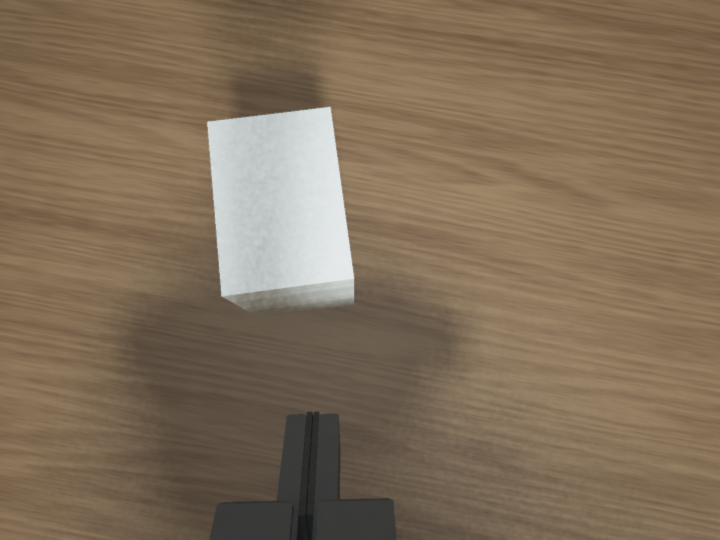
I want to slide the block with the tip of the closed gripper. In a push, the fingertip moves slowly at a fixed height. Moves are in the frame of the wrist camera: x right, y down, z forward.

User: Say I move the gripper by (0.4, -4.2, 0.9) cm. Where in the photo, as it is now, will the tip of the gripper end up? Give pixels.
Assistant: (334, 258)

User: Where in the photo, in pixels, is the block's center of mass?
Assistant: (290, 225)

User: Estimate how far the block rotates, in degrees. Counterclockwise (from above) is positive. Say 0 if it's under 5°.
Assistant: 11

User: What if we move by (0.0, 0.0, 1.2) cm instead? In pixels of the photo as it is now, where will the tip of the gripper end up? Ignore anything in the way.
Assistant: (317, 414)

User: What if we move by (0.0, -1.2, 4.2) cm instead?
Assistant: (326, 352)

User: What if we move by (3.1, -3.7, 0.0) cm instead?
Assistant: (443, 278)
